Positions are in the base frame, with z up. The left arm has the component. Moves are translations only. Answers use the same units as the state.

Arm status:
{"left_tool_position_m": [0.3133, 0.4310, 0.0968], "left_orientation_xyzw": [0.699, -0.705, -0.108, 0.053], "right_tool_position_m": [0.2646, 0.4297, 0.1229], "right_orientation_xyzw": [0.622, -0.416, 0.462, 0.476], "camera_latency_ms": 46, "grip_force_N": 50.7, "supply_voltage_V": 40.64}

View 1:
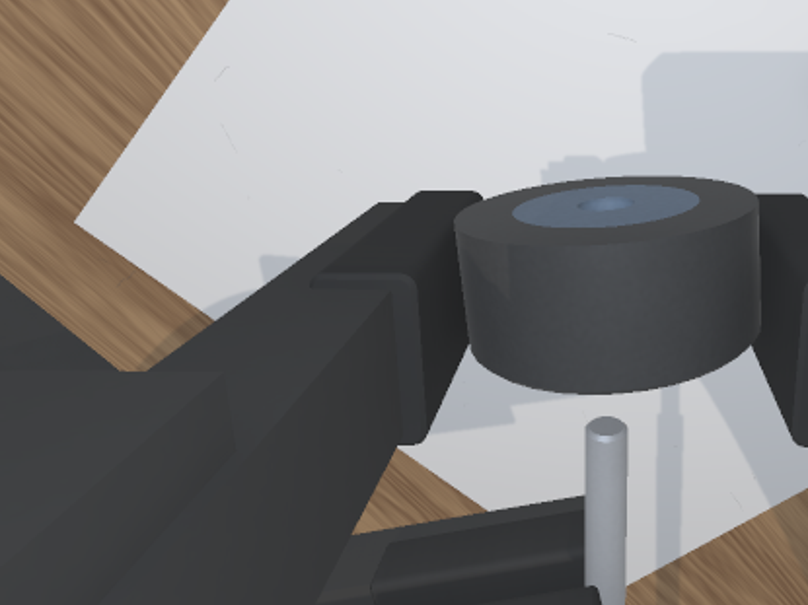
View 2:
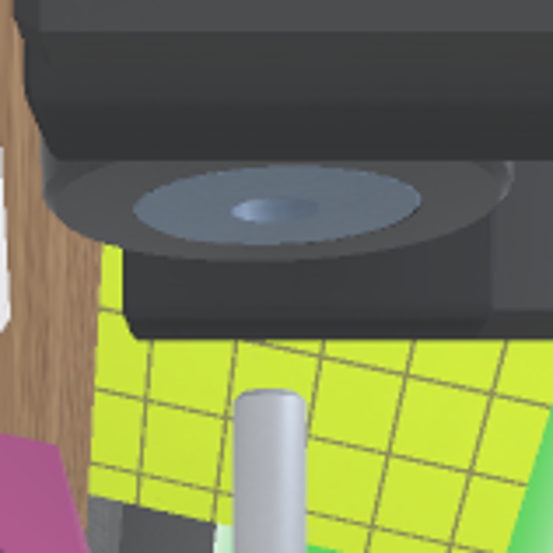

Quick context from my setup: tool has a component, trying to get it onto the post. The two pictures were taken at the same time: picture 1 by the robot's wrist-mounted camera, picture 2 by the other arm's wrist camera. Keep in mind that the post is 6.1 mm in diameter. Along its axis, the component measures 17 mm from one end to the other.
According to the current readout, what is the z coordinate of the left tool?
0.0968
